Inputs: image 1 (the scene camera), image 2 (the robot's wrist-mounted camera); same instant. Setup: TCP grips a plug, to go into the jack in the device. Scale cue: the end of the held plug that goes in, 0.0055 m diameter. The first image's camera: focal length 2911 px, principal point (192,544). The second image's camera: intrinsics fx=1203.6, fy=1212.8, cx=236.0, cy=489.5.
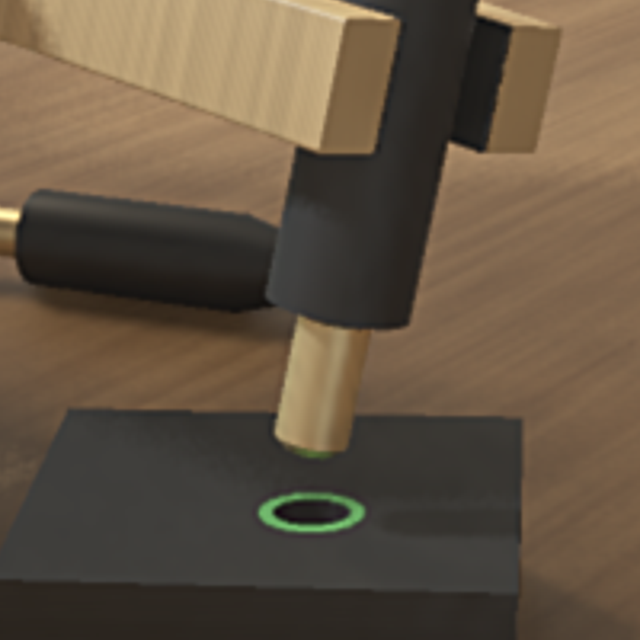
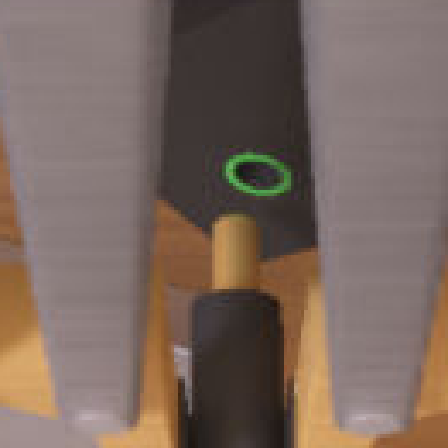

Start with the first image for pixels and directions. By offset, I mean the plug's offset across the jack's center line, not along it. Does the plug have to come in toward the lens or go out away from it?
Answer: out
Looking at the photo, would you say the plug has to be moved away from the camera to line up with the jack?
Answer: Yes
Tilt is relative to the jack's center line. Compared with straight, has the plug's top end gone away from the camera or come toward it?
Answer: Away
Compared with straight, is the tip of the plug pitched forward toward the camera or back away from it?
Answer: The tip is pitched forward toward the camera.
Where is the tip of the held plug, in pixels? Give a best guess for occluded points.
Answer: (309,449)
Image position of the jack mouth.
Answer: (311,512)
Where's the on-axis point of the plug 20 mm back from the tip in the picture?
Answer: (362,189)
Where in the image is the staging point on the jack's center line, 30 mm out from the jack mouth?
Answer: (310,123)
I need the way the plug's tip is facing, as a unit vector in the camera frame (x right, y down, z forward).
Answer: [-0.18, 0.93, 0.31]
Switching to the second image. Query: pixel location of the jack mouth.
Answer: (258,174)
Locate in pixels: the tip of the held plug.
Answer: (236,220)
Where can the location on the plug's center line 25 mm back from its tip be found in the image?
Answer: (236,423)
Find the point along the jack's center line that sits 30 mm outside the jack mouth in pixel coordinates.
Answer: (210,403)
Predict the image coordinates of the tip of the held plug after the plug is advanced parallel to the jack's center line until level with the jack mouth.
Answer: (245,179)
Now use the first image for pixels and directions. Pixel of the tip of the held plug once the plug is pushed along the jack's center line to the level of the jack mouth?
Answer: (309,522)
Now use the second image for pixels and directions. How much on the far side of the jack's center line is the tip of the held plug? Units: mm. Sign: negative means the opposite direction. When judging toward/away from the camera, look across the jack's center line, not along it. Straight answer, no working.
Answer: 1.5
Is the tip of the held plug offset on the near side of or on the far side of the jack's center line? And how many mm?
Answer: Far side, 1.5 mm
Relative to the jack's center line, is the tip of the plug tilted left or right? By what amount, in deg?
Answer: Left, 11.0°
